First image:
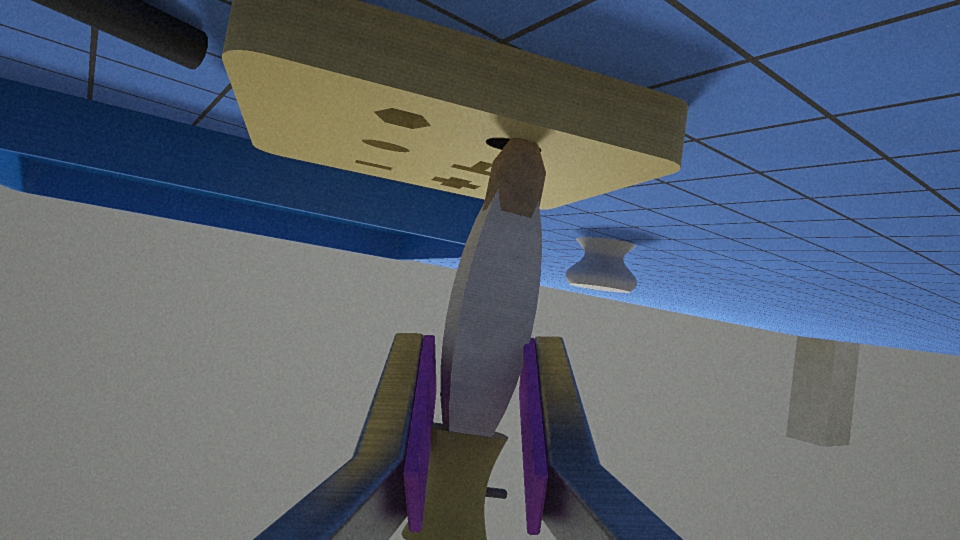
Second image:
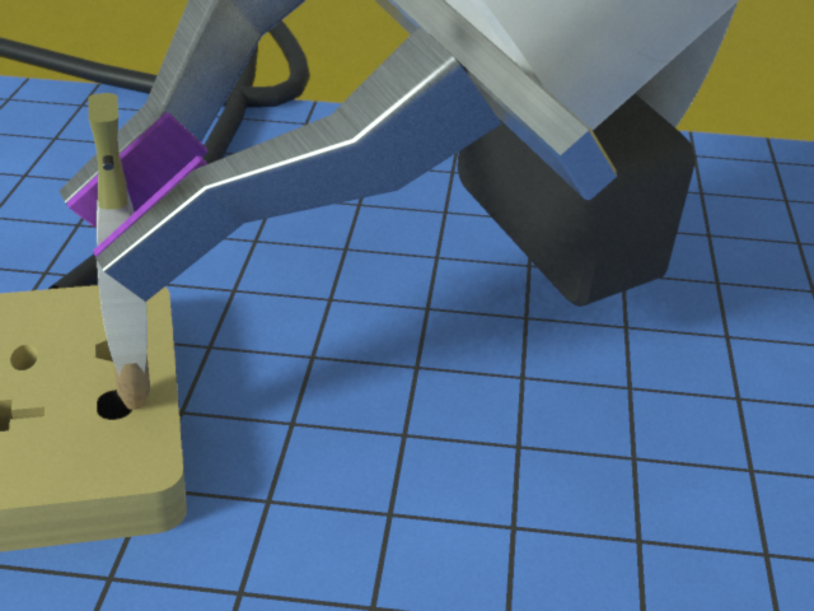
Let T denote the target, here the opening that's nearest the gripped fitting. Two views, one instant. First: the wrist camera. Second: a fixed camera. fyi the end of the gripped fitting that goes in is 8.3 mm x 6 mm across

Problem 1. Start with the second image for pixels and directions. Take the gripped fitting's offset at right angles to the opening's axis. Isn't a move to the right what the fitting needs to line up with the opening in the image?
No
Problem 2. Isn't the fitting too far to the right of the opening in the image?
Yes
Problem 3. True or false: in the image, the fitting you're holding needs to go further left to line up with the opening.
True
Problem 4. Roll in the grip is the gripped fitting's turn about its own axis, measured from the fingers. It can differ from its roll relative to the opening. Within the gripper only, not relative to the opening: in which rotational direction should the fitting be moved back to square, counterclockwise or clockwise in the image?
Counterclockwise
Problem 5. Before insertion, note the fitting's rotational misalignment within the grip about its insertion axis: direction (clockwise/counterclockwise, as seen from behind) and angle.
Clockwise, 17°
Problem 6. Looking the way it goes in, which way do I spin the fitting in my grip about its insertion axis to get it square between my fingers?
Counterclockwise
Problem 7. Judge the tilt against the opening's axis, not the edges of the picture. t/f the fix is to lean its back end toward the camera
true
